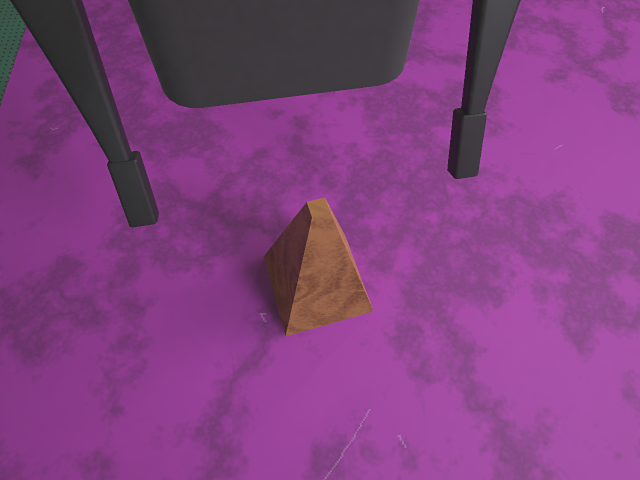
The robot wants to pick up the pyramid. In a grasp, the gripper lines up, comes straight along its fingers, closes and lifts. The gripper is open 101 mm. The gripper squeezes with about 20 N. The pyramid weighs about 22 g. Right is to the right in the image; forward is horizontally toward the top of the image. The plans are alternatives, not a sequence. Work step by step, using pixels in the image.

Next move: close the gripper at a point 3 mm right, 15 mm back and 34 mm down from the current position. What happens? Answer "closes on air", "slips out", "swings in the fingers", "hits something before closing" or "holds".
Open fingertips: [184, 299] and [441, 257]
Their height above the table: 23 mm
Way in: clear.
The fingers overlap it by 35 mm from their tips.
Width at the pads: 26 mm
Once gripped, the pads press on it about 15° from head-on.
Weight: about 22 g
Center of mass: [317, 265]
The pads can hold that.
Answer: holds

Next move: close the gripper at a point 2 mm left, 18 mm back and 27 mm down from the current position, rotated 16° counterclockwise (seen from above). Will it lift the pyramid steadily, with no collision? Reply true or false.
Open fingertips: [173, 336] and [418, 226]
Their height above the table: 29 mm
Way in: clear.
The fingers overlap it by 32 mm from their tips.
Width at the pads: 23 mm
Once gripped, the pads press on it about 20° from head-on.
Weight: about 22 g
Center of mass: [317, 265]
The pads can hold that.
Answer: true

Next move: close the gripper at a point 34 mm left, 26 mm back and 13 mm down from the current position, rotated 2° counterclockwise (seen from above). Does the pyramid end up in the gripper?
Open fingertips: [51, 311] and [351, 252]
Their height above the table: 44 mm
Way in: clear.
The fingers overlap it by 20 mm from their tips.
They meet a corner or a slope.
That's too steep for friction to hold.
Answer: No

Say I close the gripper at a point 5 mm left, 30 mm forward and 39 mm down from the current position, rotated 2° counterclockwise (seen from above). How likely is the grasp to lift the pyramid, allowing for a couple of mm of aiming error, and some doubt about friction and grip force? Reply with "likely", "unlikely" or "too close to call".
Open fingertips: [184, 209] and [407, 169]
Their height above the table: 18 mm
Way in: clear.
Between the pads: nothing. They close 27 mm to the side of it.
Answer: unlikely

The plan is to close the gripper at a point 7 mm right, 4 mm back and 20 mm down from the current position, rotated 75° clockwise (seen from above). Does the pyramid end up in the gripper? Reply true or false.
Open fingertips: [274, 141] and [396, 356]
Their height above the table: 37 mm
Way in: clear.
The fingers overlap it by 11 mm from their tips.
Width at the pads: 19 mm
Once gripped, the pads press on it about 15° from head-on.
Weight: about 22 g
Center of mass: [317, 265]
The pads can hold that.
Answer: true

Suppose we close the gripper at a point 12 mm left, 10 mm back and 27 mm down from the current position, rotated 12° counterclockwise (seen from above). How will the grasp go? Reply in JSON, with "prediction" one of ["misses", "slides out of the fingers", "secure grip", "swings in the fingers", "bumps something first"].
Open fingertips: [145, 306] and [396, 214]
Their height above the table: 30 mm
Way in: clear.
The fingers overlap it by 15 mm from their tips.
Width at the pads: 22 mm
Once gripped, the pads press on it about 15° from head-on.
Weight: about 22 g
Center of mass: [317, 265]
The pads can hold that.
Answer: {"prediction": "secure grip"}

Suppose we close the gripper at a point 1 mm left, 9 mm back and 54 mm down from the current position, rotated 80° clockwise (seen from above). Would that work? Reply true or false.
Open fingertips: [271, 193] and [352, 397]
Their height above the table: 3 mm
Way in: clear.
The fingers overlap it by 38 mm from their tips.
Width at the pads: 37 mm
Once gripped, the pads press on it about 15° from head-on.
Weight: about 22 g
Center of mass: [317, 265]
The pads can hold that.
Answer: true

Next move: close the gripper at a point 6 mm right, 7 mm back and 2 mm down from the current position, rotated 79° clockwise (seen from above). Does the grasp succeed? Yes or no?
Open fingertips: [278, 112] and [391, 354]
Their height above the table: 55 mm
Way in: clear.
The fingers overlap it by 5 mm from their tips.
Width at the pads: 9 mm
Once gripped, the pads press on it about 20° from head-on.
Weight: about 22 g
Center of mass: [317, 265]
The pads can hold that.
Answer: Yes
